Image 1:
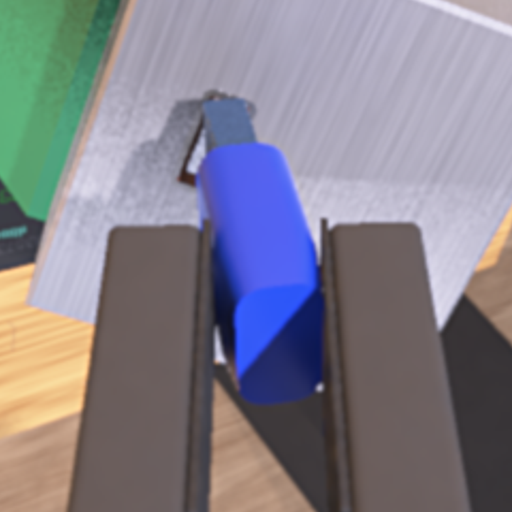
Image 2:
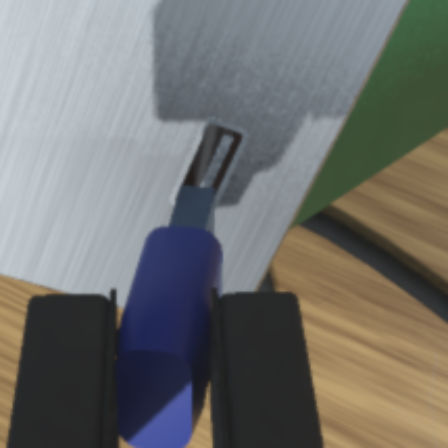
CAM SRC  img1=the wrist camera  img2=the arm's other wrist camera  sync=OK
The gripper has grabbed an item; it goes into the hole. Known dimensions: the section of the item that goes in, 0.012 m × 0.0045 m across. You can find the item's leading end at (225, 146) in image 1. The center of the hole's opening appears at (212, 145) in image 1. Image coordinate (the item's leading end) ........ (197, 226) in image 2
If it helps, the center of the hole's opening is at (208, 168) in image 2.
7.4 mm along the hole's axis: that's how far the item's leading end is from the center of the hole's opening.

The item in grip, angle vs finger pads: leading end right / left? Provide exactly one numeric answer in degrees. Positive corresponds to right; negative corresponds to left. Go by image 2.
+9
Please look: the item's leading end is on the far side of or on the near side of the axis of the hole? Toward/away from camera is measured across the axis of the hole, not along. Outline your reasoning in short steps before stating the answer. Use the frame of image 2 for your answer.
Image 2: leading end at (197, 226), hole at (208, 168)
Image 1: leading end at (225, 146), hole at (212, 145)
Let g be the gap along the axis, d the offset away from image 2's camera, and s the offset to the right in image 2
s ≈ -2.2 mm
In image 2 it looks 7.1 mm out along the axis: 0.51 g + 0.86 d + 0.01 s = 7.1
In image 1 it looks 0.0 mm out along the axis: 0.51 g - 0.84 d + 0.18 s = 0.0
Solving: g = 7.3 mm, d = 4.0 mm
So: far side
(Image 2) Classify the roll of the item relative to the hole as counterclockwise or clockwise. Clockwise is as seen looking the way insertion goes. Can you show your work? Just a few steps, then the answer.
Across its leading end, its midline runs from (179, 225) to (214, 228)
Matched to the hole, that would run from (180, 220) to (213, 233)
So it's rolled about 21° counterclockwise
So: counterclockwise
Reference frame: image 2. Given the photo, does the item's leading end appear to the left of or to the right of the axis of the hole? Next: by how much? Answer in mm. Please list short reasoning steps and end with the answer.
Leading end at (197, 226), hole at (208, 168)
Gap along the axis ≈ 7.4 mm
Pushed straight in, it lands at (194, 195)
Its miss has a component of 17.0 px left
Scale that way ≈ 7.68 px/mm
Offset = 17.0 / 7.68 = 2.2 mm
So: left, 2.2 mm
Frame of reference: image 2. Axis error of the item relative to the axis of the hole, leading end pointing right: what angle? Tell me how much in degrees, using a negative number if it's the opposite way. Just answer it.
+10
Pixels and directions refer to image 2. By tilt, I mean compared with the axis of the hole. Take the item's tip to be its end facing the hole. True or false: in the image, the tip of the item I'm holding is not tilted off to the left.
True
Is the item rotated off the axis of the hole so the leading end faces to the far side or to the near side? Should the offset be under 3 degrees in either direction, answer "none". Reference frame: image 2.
none
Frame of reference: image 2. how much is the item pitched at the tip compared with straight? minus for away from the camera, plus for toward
-2°
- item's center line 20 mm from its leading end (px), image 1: (255, 254)
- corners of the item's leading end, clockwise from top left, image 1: (202, 100), (244, 96), (246, 190), (206, 194)
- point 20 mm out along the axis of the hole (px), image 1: (203, 244)
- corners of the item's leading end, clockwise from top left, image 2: (179, 184), (215, 186), (214, 267), (179, 264)
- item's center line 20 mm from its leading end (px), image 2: (173, 321)
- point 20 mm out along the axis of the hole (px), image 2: (218, 256)
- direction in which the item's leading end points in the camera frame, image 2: [0.11, -0.60, 0.80]
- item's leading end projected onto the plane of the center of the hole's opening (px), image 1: (227, 113)
